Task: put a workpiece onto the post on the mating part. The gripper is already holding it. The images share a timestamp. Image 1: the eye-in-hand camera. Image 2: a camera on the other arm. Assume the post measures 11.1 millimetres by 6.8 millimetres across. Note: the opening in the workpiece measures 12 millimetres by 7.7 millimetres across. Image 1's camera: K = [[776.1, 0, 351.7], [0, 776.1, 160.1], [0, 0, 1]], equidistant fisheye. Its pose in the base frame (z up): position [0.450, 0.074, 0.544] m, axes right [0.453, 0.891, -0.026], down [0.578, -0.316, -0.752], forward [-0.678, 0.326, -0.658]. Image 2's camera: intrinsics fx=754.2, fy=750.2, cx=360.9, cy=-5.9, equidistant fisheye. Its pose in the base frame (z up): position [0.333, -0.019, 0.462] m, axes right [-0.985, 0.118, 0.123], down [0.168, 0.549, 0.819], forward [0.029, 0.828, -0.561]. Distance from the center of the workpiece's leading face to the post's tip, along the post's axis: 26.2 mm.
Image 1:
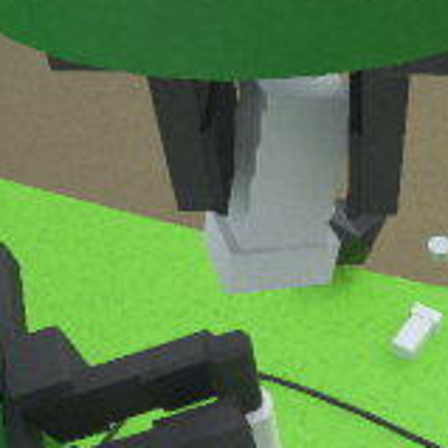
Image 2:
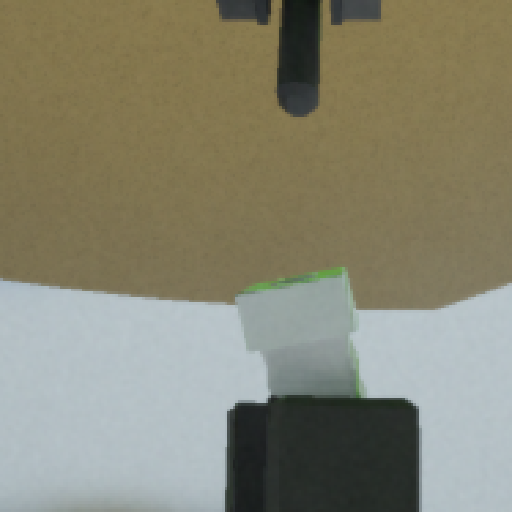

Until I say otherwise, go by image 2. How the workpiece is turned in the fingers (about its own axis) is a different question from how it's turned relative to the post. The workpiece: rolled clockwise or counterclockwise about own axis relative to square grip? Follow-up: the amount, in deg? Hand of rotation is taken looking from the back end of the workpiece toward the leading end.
25 deg counterclockwise
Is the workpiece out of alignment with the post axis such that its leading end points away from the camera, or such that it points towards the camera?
towards
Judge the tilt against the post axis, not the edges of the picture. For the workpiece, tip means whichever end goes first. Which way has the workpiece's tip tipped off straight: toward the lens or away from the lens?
Toward the lens, by 16°.
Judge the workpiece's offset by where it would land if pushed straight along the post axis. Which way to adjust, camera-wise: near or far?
Near.
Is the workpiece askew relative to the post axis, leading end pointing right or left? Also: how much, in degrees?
14 deg left
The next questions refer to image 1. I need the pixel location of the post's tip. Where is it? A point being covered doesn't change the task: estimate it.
(226, 342)
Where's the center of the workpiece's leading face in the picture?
(265, 261)
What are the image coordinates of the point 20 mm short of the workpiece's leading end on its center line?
(282, 172)
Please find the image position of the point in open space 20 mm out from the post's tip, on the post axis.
(213, 292)
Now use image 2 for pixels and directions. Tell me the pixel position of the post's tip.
(297, 107)
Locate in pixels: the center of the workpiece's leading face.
(293, 279)
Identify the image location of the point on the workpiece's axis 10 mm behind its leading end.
(307, 338)
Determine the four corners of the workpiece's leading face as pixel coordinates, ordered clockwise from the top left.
(233, 295), (253, 284), (345, 265), (342, 273)
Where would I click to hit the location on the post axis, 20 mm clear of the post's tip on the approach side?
(292, 224)
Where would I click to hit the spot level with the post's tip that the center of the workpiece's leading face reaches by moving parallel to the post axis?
(299, 134)
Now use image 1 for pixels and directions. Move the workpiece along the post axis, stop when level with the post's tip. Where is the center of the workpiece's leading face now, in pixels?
(274, 330)
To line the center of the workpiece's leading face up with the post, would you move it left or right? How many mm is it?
10.9 mm left
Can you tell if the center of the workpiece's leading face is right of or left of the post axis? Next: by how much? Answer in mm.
10.9 mm right
